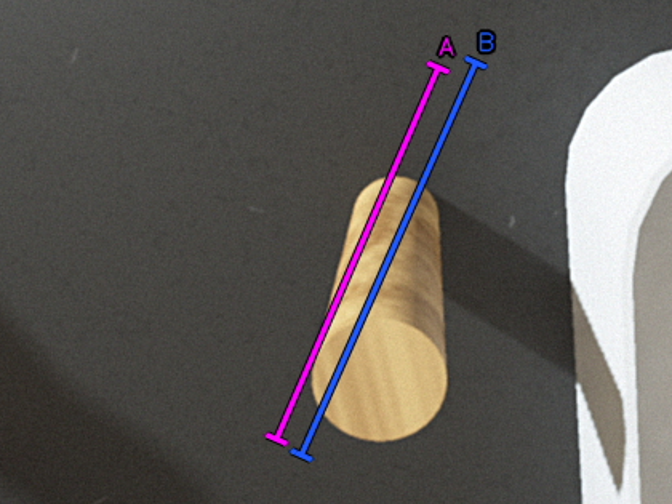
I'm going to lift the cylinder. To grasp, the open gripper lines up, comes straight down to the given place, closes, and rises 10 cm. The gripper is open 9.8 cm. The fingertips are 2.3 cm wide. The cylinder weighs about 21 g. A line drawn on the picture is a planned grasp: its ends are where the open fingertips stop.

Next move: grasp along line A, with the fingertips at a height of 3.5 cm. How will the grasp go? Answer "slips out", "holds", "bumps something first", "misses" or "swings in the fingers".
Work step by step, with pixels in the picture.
Open fingertips: (276, 439) and (438, 67)
Way in: clear.
The fingers overlap it by 5.3 cm from their tips.
Width at the pads: 2.1 cm
Once gripped, the pads press on it head-on.
Weight: about 21 g
Center of mass: (389, 280), 0.5 cm horizontally from the middle of where it's gripped
The pads can hold that.
Answer: holds
